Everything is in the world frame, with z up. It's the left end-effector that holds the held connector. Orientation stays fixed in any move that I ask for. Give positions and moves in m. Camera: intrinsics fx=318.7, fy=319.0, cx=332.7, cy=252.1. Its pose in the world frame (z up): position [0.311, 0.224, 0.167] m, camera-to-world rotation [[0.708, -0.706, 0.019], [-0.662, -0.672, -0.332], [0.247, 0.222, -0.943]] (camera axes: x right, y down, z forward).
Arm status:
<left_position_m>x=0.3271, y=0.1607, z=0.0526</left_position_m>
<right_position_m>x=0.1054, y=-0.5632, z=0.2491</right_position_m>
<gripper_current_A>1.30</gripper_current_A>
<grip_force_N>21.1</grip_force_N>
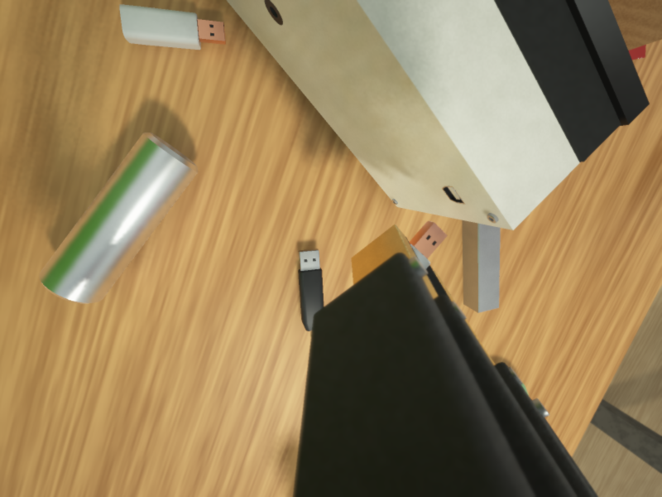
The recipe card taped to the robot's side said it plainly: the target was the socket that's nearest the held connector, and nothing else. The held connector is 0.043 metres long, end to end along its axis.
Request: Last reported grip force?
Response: 21.1 N
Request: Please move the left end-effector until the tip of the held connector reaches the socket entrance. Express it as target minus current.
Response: x=0.0135, y=0.0042, z=-0.0016
